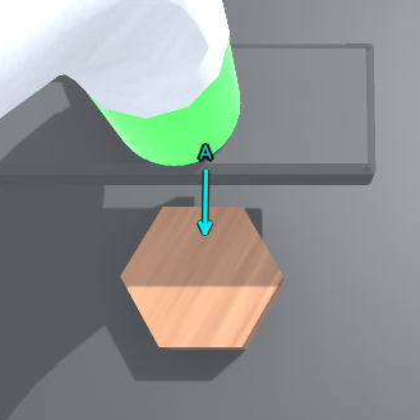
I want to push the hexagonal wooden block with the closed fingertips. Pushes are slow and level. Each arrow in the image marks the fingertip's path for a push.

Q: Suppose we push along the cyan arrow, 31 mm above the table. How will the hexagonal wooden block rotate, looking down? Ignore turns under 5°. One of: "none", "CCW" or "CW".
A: none
